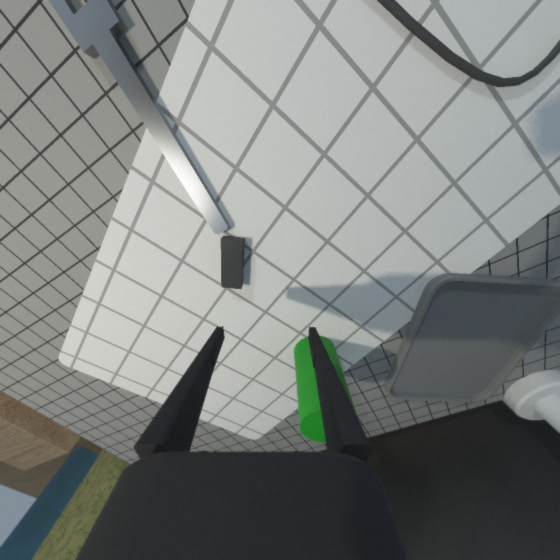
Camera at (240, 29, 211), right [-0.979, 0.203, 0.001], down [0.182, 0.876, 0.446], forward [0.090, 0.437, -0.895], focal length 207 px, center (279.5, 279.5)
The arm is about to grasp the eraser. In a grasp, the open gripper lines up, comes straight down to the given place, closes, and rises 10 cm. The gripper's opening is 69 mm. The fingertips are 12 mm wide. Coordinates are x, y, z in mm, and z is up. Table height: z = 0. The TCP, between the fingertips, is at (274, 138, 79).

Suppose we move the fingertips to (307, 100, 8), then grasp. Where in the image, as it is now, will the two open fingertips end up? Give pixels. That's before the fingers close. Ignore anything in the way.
(198, 264) and (264, 264)

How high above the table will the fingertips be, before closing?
8 mm

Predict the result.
It's held firmly, and lifts cleanly.

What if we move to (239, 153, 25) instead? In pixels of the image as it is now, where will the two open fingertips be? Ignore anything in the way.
(271, 302) and (336, 303)

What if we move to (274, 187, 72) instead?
(242, 366) and (314, 366)

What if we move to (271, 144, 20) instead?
(241, 299) and (305, 299)

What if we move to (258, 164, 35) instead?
(256, 319) and (321, 320)
